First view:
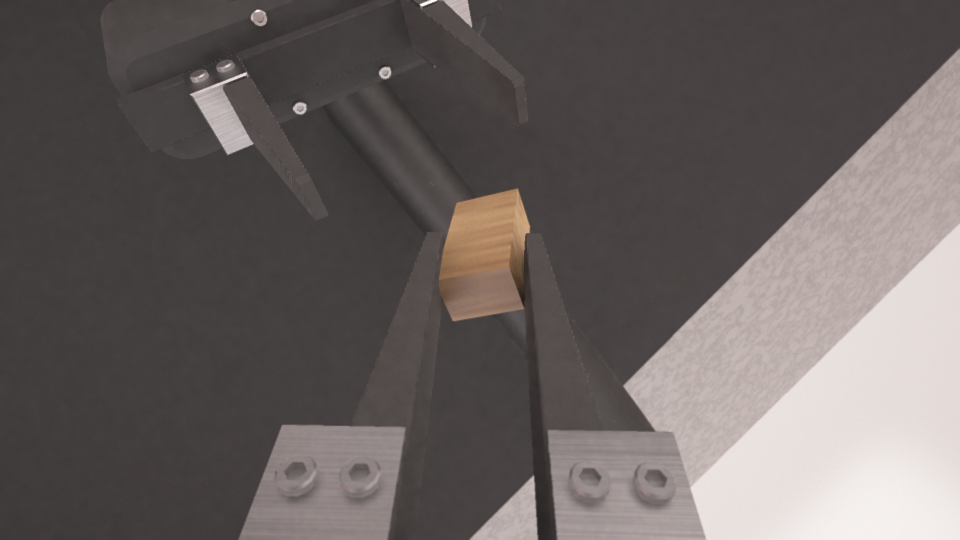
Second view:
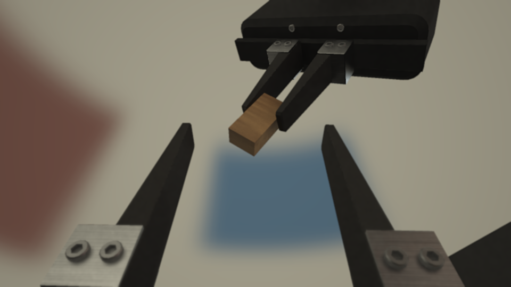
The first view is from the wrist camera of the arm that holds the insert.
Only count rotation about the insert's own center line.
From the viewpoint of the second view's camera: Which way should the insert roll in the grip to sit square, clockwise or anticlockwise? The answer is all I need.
anticlockwise
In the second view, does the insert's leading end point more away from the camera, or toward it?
toward
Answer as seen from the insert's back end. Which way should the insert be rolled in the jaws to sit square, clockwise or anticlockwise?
clockwise
